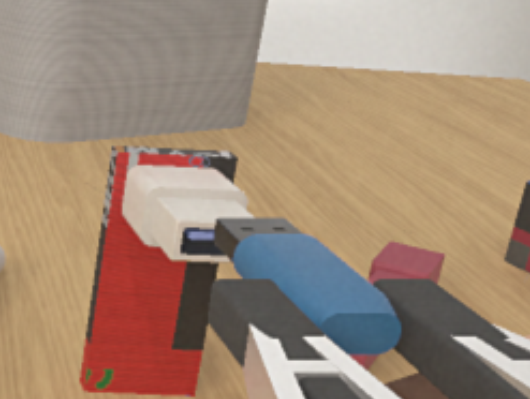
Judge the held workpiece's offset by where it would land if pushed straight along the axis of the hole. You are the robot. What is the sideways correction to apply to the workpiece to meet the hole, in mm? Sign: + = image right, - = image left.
-2.2 mm

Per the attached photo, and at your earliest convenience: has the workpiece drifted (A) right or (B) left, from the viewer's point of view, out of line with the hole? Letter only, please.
A

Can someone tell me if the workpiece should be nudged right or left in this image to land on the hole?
It should be nudged left.

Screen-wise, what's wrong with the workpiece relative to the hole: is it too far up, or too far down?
It's too far up on the screen.

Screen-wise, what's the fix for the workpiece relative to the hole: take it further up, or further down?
Take it further down on the screen.
